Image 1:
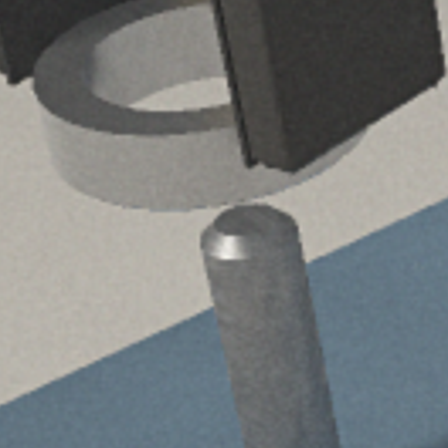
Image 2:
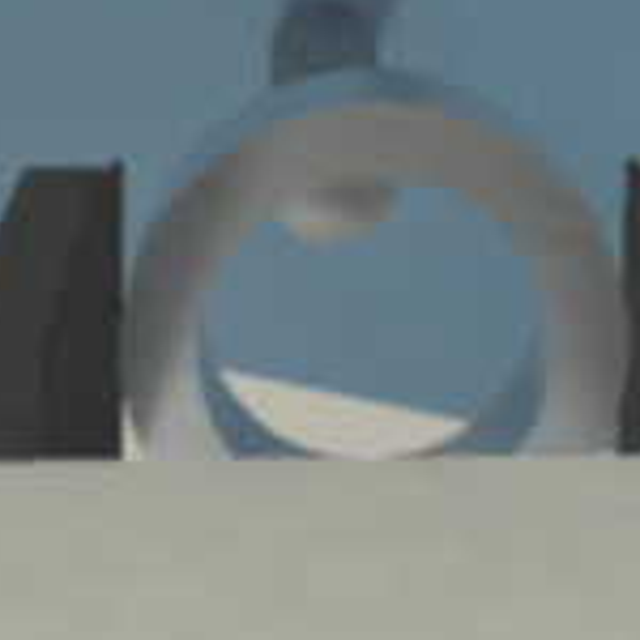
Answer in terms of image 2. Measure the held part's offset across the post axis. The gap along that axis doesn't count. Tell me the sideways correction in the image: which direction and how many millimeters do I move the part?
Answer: Left, 1.6 mm
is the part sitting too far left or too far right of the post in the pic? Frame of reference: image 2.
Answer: too far right
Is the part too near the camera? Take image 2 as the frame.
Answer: No
